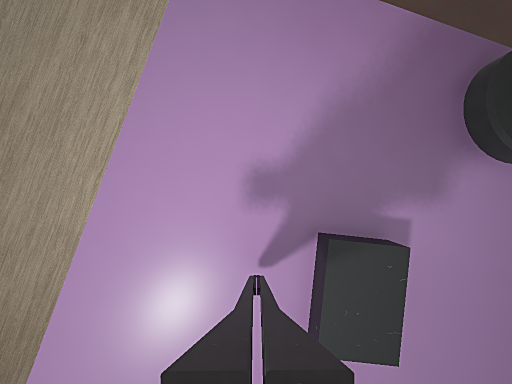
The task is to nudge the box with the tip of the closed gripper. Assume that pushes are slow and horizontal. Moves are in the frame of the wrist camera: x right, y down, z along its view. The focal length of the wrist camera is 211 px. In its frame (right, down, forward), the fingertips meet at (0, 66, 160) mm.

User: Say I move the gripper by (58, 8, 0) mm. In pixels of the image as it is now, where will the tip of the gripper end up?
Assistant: (333, 289)

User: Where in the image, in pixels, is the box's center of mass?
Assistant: (355, 293)

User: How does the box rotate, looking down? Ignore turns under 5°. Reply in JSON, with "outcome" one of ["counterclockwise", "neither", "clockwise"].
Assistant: {"outcome": "neither"}

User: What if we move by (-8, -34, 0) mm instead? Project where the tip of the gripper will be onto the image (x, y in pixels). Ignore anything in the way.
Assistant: (245, 233)

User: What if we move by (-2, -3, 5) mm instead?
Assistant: (254, 272)
